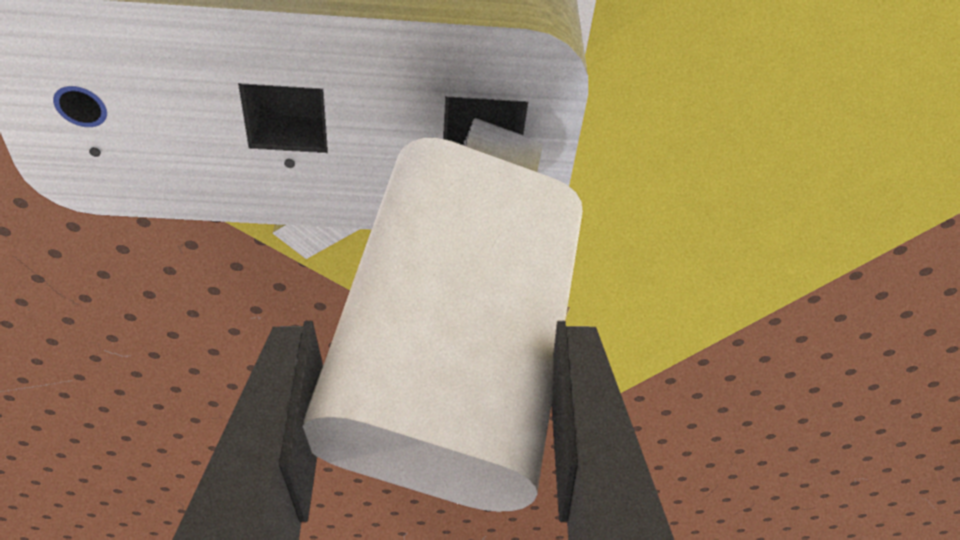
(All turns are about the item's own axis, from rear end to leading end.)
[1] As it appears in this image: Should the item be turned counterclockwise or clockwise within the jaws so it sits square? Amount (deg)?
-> 17° counterclockwise
